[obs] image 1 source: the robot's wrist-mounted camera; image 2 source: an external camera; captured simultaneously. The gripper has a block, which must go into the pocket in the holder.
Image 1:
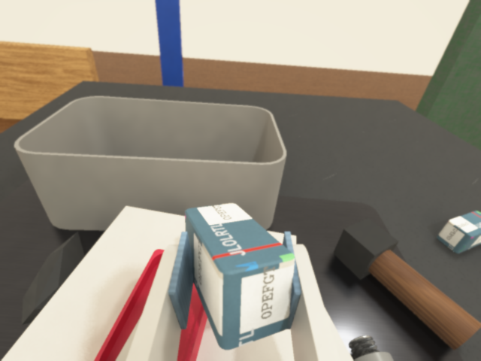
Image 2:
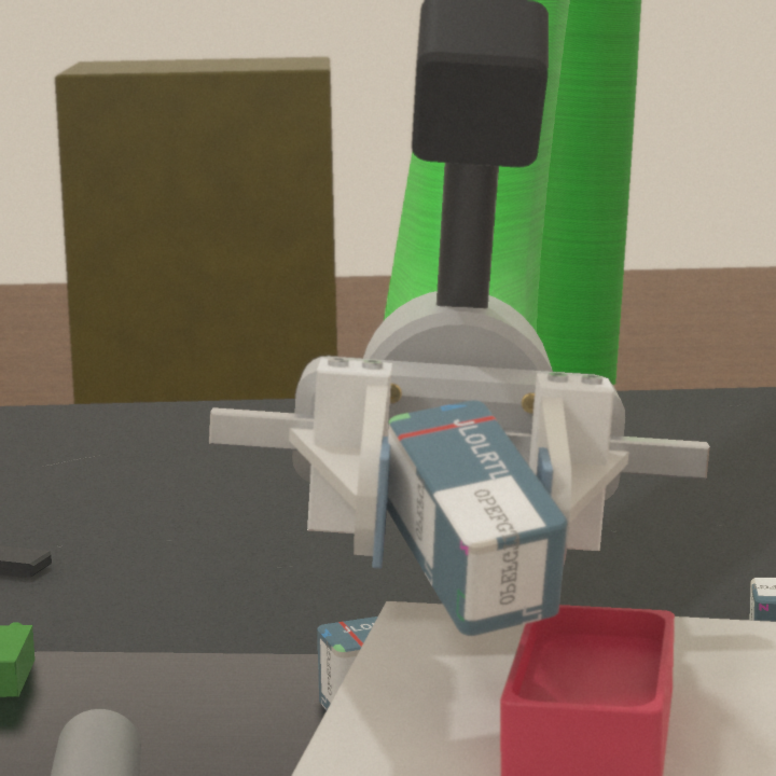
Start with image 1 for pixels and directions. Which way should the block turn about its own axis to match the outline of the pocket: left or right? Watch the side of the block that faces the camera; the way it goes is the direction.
Left
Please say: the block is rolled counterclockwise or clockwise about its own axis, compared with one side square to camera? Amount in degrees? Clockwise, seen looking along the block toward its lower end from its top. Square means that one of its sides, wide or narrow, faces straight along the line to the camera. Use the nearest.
22° counterclockwise
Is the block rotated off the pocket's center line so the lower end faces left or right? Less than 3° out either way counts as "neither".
neither
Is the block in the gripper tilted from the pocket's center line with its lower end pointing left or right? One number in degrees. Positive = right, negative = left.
-1
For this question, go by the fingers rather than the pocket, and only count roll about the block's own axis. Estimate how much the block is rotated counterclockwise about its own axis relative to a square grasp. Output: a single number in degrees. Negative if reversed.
23
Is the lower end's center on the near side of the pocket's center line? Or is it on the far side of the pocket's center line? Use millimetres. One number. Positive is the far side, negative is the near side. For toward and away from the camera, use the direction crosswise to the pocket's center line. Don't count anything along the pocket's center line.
-7.8
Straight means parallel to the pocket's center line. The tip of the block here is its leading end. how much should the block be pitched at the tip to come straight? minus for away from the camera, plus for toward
-21°
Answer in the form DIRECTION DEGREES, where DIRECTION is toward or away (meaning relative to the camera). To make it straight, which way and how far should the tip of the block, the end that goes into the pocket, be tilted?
away 21
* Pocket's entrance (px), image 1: (164, 307)
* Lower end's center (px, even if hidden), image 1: (229, 290)
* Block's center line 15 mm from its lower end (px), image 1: (230, 252)
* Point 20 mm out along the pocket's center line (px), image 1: (158, 278)
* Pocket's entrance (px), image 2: (592, 653)
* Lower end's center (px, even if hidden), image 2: (469, 558)
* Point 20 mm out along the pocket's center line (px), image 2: (593, 563)
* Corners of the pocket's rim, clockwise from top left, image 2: (538, 605), (667, 612), (654, 708), (507, 699)
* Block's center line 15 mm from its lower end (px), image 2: (473, 502)
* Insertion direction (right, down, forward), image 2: [0.02, 0.97, 0.25]
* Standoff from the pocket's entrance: 20.0 mm
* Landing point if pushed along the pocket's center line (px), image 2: (470, 648)
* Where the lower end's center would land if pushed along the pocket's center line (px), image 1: (226, 318)
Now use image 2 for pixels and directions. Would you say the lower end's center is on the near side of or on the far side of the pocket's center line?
Far side
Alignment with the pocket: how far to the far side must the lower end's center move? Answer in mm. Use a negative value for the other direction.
-2.0
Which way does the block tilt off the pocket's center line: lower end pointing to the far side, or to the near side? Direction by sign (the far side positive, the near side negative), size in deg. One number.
21
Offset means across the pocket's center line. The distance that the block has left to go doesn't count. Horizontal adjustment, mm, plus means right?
25.6 mm
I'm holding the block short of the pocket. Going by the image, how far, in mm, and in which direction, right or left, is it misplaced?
25.6 mm, left
